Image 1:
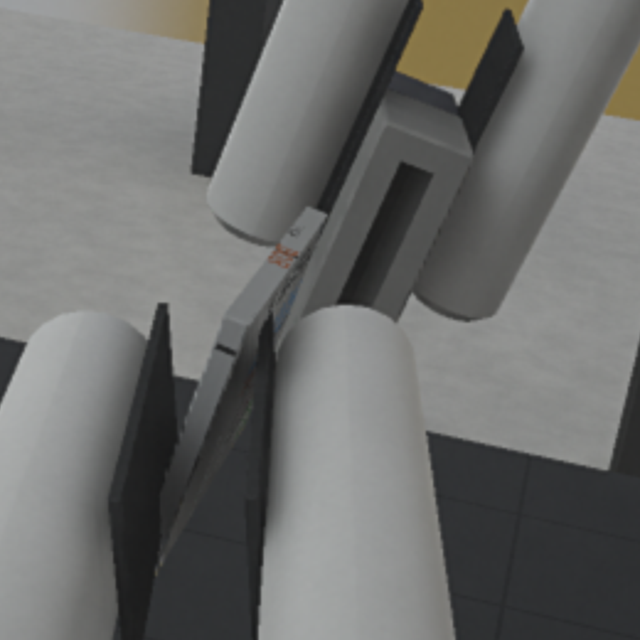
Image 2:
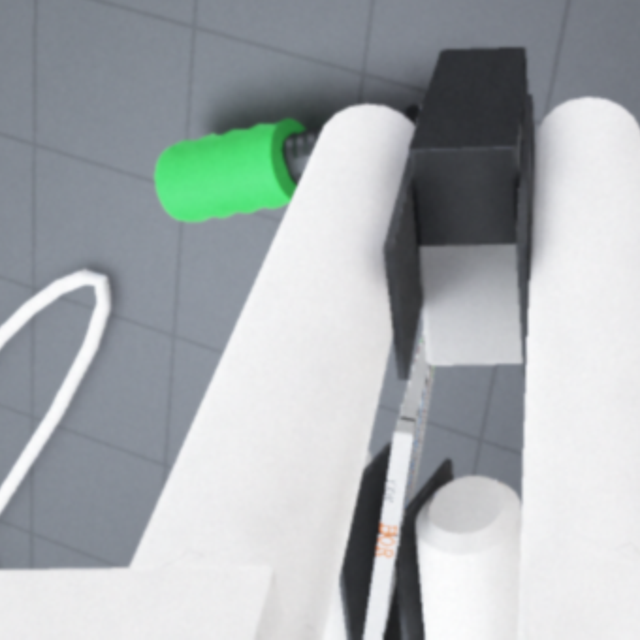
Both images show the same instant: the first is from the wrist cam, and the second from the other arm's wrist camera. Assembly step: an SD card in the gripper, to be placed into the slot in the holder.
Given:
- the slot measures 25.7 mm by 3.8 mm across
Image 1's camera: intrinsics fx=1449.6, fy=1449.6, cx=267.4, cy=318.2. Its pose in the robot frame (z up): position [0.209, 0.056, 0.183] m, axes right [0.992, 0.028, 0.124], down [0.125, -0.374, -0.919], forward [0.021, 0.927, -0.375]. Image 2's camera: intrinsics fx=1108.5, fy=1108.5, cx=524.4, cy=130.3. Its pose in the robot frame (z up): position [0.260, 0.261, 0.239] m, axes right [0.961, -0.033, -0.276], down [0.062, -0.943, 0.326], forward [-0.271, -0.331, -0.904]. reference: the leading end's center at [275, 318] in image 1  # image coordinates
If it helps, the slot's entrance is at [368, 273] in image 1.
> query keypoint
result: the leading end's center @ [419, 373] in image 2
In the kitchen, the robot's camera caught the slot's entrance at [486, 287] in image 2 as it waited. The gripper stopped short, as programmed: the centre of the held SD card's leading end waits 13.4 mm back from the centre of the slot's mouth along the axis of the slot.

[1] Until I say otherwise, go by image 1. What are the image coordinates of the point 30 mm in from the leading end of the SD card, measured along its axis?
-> [193, 441]
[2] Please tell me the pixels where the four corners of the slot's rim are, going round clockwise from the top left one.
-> [400, 160], [434, 173], [338, 379], [306, 367]
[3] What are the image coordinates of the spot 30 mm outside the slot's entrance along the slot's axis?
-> [379, 402]
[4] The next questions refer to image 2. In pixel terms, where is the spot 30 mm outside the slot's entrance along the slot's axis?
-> [499, 498]
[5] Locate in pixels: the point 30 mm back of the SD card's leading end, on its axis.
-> [390, 563]
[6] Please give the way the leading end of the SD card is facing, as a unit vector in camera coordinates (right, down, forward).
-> [0.16, -0.92, -0.36]
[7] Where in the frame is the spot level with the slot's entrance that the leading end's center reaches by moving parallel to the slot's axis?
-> [411, 277]
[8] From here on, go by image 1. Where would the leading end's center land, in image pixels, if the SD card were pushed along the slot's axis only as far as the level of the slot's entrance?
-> [279, 267]
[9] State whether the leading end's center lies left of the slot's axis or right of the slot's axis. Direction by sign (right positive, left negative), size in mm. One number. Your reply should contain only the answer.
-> -9.5
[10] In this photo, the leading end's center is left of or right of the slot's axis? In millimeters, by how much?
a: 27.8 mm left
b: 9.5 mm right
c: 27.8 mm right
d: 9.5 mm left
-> d
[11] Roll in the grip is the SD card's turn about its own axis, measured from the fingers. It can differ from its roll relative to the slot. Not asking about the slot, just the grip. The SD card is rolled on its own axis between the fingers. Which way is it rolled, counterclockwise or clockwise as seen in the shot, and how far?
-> Clockwise, 22°
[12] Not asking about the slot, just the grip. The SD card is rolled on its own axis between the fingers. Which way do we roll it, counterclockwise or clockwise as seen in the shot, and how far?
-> Counterclockwise, 22°
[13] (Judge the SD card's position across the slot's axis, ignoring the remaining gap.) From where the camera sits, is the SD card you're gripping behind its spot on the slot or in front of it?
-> In front
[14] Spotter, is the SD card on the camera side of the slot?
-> Yes
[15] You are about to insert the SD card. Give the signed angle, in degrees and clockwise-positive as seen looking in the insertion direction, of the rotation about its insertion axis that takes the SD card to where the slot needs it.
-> +2°
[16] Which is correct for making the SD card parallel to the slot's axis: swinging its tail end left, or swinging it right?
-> right
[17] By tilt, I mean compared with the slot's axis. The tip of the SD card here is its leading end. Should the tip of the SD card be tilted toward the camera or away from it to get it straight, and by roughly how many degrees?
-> Toward the camera, 5°
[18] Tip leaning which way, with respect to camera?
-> Away from the camera.
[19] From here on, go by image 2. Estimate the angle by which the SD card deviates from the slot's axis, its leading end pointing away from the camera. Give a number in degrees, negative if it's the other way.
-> -1
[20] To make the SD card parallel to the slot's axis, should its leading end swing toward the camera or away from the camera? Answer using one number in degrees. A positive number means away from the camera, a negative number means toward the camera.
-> +1
